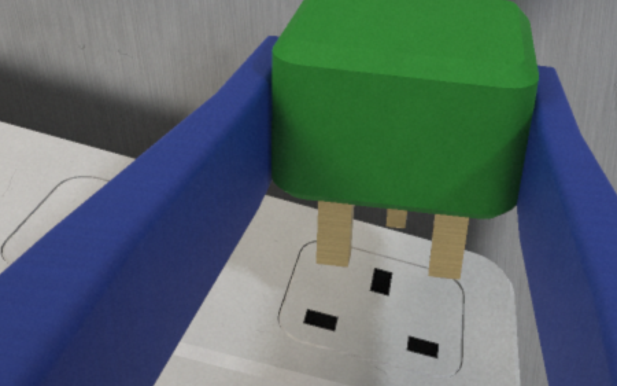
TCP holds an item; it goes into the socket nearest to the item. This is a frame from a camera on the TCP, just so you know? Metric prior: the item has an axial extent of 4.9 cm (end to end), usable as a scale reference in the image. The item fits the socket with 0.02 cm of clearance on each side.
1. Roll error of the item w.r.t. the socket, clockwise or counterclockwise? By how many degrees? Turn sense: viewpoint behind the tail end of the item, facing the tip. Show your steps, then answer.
Across its tip, its midline runs from x=326, y=231 to x=461, y=246
Matched to the socket, that would run from x=326, y=231 to x=461, y=246
So it's rolled about 0°
So: 0°
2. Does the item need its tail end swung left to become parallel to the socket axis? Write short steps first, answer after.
Tip at x=393, y=238
30 mm back along its center line: x=405, y=110
If it were straight, that would be at x=434, y=115
The difference has a component of 29.4 px left
At about 5.22 px/mm, that's 29.4 / 5.22 = 5.6 mm
Its tail end leans asin(5.6 / 30) = 11° that way, so its tip points right
So: no
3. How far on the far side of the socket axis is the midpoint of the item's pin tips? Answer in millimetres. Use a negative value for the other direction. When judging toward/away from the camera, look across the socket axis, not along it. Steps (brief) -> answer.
Tip at x=393, y=238, socket at x=377, y=303
Gap along the axis ≈ 17.8 mm
Pushed straight in, it lands at x=372, y=302
Its miss has a component of 1.1 px towards the camera
Scale that way ≈ 3.06 px/mm
Offset = 1.1 / 3.06 = 0.4 mm
So: -0.4
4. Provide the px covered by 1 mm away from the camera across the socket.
3.1
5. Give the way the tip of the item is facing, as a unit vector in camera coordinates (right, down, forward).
[-0.10, 0.89, 0.44]
